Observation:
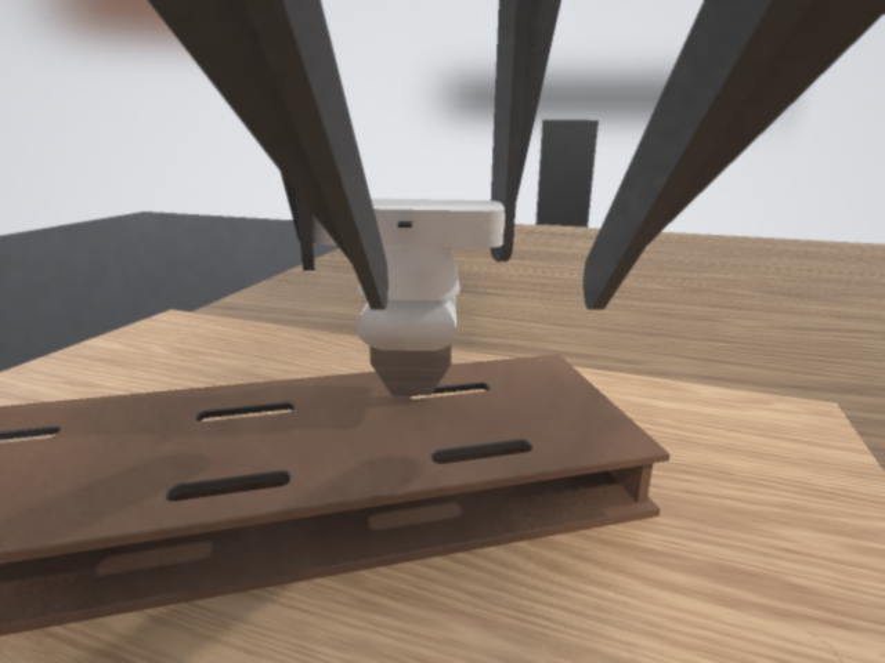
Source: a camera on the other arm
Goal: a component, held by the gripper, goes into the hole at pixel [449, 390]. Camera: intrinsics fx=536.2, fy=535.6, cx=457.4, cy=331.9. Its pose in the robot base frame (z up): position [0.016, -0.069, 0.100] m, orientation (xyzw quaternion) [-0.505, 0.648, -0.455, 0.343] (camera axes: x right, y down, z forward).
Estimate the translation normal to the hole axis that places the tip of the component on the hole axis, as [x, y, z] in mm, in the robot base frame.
[2.6, -12.9, 0.0]
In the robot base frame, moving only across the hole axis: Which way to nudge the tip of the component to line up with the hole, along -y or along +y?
-y
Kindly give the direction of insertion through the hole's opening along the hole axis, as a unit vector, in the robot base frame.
[0.00, 0.00, -1.00]
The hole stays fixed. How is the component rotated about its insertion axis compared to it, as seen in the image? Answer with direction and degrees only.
clockwise 14 degrees
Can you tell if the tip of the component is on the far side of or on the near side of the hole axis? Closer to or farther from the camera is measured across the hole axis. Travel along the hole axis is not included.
Near side
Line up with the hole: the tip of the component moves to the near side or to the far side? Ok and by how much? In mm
Far side, 5.2 mm
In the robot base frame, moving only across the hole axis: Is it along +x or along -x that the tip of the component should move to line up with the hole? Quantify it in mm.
+x, 2.6 mm
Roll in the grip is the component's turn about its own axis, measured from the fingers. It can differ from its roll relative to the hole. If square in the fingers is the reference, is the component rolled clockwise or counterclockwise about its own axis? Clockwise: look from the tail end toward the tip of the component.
Clockwise
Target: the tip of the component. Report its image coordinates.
(411, 394)
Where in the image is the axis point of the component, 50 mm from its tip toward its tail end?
(409, 236)
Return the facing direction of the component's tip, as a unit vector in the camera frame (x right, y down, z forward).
[-0.02, 0.93, 0.37]
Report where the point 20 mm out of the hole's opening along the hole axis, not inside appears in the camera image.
(449, 332)
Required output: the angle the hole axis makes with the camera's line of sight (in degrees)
63°
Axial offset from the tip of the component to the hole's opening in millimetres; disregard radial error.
1.3 mm
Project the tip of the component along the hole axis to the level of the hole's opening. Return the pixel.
(411, 397)
